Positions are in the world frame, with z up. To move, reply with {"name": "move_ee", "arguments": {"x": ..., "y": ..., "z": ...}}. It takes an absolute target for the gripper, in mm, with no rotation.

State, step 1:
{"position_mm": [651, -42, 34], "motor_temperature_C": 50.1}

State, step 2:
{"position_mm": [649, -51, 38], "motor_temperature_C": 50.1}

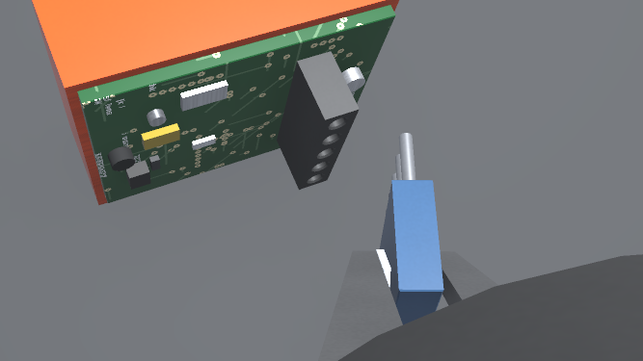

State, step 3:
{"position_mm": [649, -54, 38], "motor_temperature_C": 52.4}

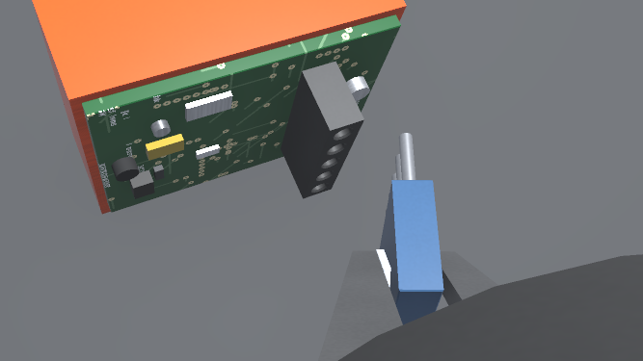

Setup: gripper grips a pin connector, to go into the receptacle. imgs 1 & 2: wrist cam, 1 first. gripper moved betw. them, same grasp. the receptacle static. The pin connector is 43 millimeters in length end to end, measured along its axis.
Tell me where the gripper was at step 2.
[649, -51, 38]
